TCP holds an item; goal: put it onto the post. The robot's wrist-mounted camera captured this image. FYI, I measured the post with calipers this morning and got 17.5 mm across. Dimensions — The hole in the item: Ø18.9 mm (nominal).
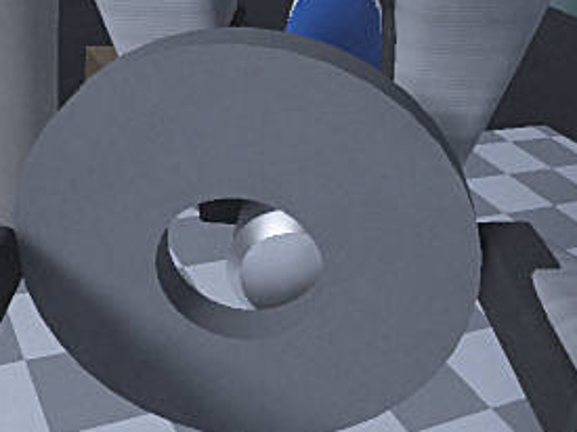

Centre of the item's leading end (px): (246, 245)
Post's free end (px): (294, 280)
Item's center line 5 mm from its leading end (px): (239, 269)
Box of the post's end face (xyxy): [239, 232, 350, 324]
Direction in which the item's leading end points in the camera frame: [0.14, -0.51, 0.85]
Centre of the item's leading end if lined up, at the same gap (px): (293, 284)
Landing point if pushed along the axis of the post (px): (247, 241)
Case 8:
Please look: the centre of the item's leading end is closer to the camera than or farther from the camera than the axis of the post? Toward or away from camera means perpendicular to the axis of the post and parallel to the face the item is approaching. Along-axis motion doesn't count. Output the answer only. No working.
Closer
